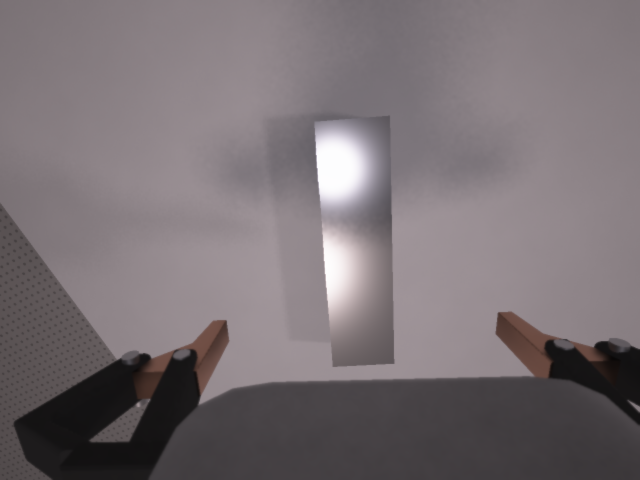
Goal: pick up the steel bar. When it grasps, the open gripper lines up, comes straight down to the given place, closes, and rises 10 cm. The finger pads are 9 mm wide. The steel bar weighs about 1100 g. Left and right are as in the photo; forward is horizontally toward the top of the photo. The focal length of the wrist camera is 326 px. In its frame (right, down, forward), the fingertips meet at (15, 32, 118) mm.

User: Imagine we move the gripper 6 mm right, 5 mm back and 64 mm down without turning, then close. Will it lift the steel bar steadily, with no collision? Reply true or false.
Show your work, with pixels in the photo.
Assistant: Open fingertips: (273, 277) and (448, 271)
Their height above the table: 29 mm
Way in: clear.
Between the pads: nothing. They close 3 mm short of it.
Answer: false

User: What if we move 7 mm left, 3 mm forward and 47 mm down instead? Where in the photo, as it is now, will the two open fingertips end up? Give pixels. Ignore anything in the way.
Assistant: (241, 276) and (435, 269)

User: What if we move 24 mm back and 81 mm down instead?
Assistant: (268, 295) and (425, 290)

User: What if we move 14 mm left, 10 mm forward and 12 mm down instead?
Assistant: (198, 293) and (447, 285)

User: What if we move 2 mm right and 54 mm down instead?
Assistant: (261, 276) and (447, 269)

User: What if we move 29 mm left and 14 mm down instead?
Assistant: (166, 312) and (405, 305)

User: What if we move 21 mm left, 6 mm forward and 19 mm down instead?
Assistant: (191, 294) and (423, 286)

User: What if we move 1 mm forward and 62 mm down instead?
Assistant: (261, 269) and (438, 263)
